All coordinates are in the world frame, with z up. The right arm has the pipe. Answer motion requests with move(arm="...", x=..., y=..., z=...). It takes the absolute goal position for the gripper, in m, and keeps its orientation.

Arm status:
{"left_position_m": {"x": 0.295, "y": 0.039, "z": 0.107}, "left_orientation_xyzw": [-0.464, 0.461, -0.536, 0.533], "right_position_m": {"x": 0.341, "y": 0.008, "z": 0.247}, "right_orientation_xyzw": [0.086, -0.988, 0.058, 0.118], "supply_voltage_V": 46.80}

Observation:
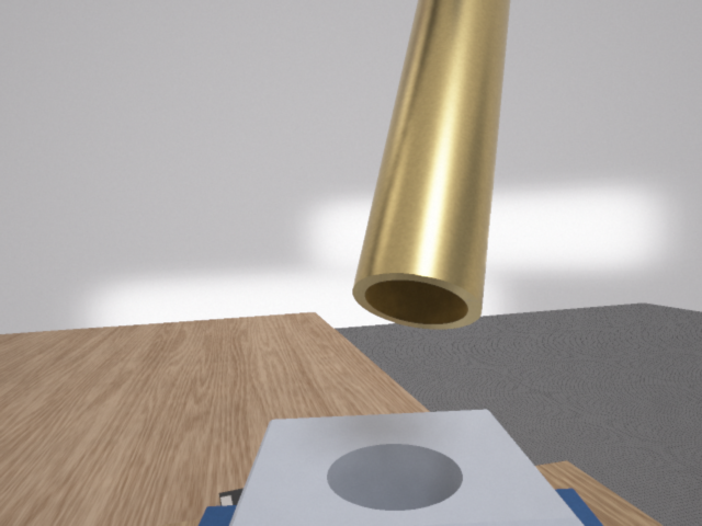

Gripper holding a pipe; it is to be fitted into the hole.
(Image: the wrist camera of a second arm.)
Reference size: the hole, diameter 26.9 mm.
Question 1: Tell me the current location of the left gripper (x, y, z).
{"x": 0.295, "y": 0.039, "z": 0.107}
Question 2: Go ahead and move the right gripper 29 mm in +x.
move(arm="right", x=0.370, y=0.008, z=0.247)
